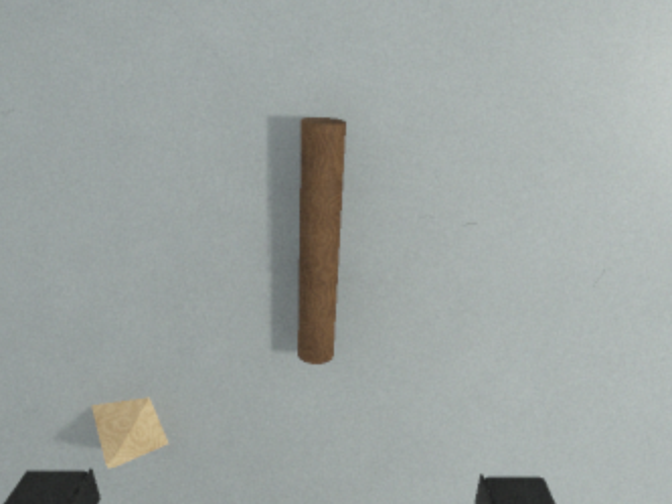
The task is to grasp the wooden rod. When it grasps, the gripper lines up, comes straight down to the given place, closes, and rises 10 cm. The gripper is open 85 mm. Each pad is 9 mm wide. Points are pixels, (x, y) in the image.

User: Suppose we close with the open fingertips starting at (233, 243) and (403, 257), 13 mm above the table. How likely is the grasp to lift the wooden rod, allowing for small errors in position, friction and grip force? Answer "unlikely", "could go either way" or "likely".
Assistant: could go either way
